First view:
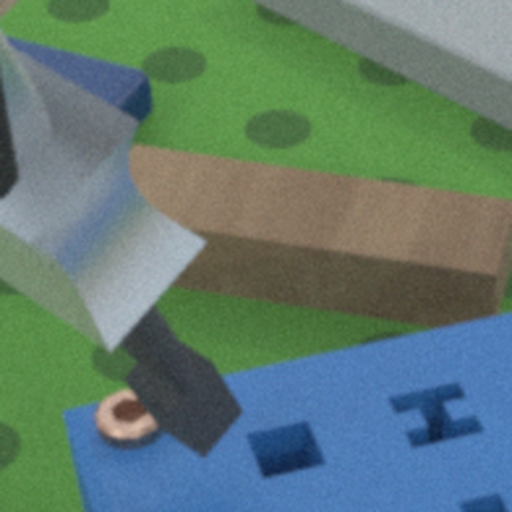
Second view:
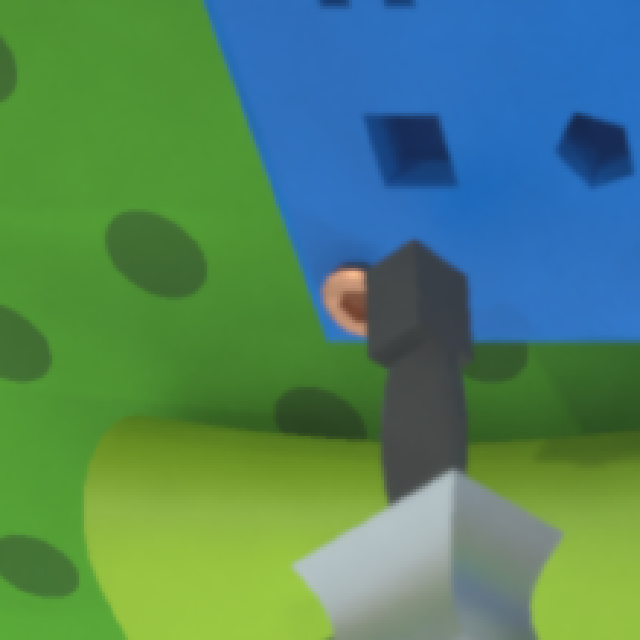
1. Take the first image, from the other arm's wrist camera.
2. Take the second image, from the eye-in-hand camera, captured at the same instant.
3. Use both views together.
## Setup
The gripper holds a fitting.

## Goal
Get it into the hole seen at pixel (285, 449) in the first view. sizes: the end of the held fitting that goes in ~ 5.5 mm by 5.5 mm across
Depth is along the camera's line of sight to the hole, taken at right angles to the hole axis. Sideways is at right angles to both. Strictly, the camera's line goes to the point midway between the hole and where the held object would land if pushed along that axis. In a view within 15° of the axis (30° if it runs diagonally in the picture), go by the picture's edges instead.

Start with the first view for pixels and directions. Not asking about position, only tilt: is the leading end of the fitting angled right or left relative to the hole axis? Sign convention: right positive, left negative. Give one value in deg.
+14.8
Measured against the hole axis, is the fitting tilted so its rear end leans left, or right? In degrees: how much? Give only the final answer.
left, 14.8°
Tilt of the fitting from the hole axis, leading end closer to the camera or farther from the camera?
farther
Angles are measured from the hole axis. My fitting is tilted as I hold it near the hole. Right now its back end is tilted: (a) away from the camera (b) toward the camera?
b
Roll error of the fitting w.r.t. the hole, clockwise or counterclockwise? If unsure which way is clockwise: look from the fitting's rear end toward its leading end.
counterclockwise
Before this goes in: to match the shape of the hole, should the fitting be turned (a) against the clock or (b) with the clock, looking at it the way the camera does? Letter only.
b
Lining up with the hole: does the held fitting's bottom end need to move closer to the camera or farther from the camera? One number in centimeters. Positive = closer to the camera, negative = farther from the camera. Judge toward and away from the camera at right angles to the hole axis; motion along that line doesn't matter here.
-0.14
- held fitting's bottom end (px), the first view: (202, 421)
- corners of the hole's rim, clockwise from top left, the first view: (245, 434), (307, 420), (326, 464), (263, 479)
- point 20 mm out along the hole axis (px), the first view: (274, 275)
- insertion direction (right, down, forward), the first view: [-0.03, 0.63, 0.77]
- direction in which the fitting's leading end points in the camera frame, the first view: [0.19, 0.36, 0.91]
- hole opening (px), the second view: (411, 151)
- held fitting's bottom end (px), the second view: (416, 272)
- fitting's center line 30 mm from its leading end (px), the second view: (431, 585)
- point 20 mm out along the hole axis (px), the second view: (332, 281)
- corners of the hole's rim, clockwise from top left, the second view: (361, 114), (438, 114), (458, 187), (384, 187)
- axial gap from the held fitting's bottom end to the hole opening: 0.57 cm
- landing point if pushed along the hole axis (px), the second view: (435, 236)
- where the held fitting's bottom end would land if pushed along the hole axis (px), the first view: (207, 466)
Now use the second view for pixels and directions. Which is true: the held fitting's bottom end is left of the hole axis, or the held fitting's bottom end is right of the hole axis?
right
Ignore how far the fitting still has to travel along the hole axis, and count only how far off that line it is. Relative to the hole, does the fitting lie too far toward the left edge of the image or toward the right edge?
It lies too far toward the right edge.
